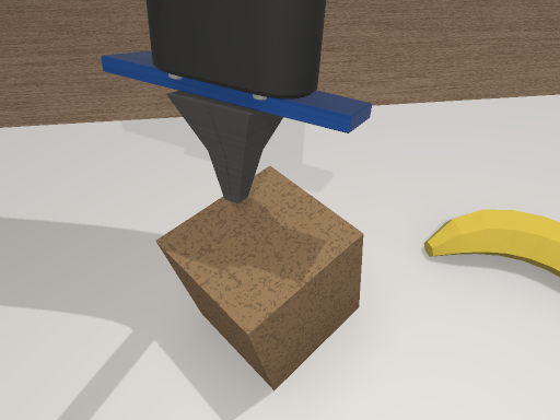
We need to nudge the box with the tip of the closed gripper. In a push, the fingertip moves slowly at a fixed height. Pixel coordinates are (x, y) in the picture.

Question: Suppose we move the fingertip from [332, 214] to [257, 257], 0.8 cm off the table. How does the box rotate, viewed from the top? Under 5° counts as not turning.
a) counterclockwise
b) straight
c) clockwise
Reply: a
